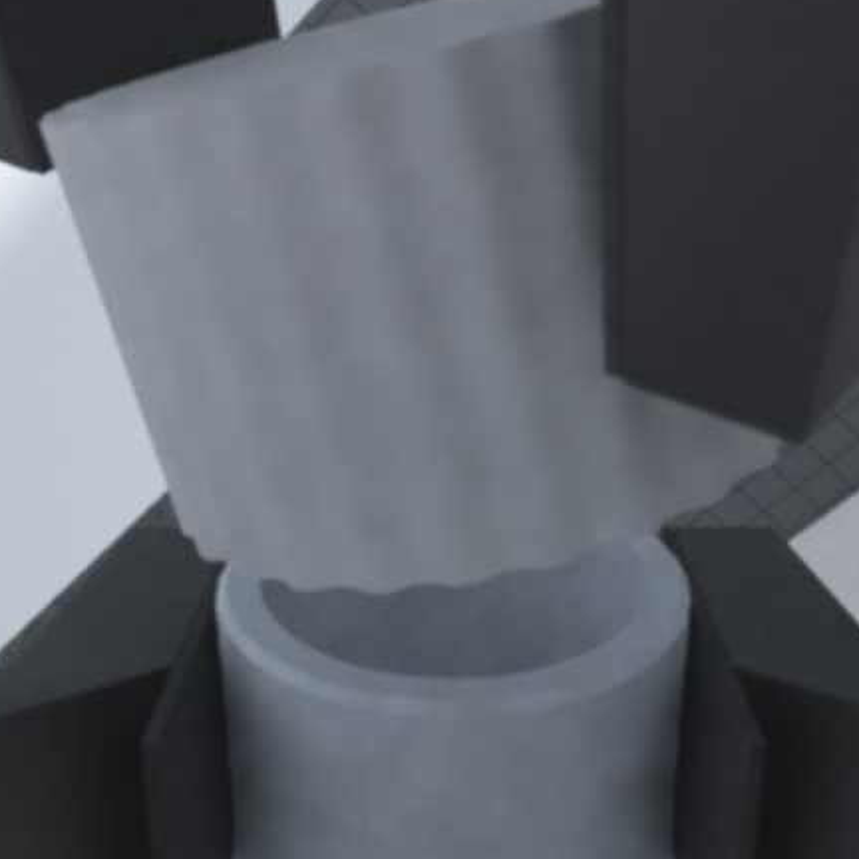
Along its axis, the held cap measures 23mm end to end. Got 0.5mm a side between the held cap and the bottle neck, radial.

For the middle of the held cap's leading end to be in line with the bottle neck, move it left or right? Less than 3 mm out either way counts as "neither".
neither

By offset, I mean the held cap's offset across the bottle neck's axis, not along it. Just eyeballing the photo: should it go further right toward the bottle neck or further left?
It should go further left.

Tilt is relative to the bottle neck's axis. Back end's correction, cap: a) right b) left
a

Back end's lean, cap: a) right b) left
b

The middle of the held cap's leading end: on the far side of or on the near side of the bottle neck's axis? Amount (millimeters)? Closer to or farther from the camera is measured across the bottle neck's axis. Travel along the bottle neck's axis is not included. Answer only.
3.9 mm to the near side

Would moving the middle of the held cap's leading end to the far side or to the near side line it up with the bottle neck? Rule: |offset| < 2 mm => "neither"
Far side

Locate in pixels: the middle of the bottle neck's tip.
(453, 569)

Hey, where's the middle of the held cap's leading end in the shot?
(490, 420)

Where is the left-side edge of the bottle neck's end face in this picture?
(230, 568)

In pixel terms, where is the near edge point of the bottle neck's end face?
(449, 700)

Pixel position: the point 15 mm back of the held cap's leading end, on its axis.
(431, 171)

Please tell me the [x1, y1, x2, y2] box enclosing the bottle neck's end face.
[226, 478, 680, 699]

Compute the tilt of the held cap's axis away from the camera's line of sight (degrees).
68.1

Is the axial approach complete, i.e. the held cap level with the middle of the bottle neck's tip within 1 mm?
No

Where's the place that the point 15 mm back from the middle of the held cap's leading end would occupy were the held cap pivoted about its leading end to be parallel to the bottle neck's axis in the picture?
(493, 164)

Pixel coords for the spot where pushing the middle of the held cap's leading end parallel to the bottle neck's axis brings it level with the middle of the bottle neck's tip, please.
(488, 600)
